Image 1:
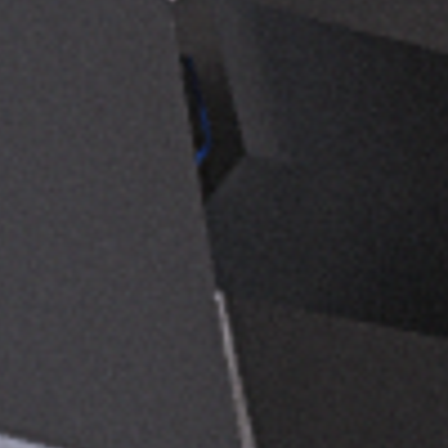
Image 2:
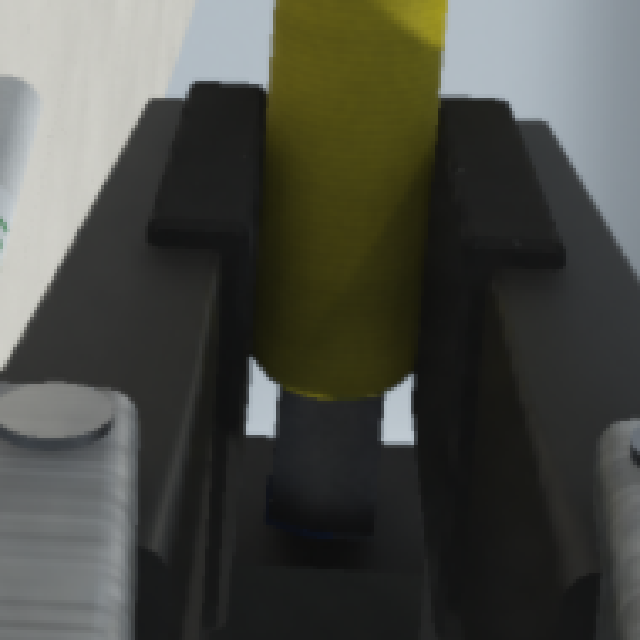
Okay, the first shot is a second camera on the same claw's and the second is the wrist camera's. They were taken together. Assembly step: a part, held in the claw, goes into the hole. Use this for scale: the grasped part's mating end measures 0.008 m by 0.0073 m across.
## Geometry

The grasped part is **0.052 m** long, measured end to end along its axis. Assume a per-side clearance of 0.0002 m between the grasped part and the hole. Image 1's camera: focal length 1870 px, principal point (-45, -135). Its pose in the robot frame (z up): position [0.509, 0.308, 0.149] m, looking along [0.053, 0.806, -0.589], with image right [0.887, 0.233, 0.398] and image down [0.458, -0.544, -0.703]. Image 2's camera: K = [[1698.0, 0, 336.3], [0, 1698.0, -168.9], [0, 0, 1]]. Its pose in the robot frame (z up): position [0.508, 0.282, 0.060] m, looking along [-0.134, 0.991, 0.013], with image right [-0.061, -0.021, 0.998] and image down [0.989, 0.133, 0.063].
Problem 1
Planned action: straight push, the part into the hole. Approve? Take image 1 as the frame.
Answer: Yes. It's lined up and straight, so slide it straight in.
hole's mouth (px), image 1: (176, 132)
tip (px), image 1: (175, 130)
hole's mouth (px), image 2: (319, 502)
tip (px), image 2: (321, 500)
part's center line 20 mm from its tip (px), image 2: (341, 242)
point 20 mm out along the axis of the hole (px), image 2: (337, 244)
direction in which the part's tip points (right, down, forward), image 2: [-0.07, 0.98, 0.21]
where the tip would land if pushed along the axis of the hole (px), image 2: (321, 502)
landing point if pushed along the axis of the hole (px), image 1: (177, 131)
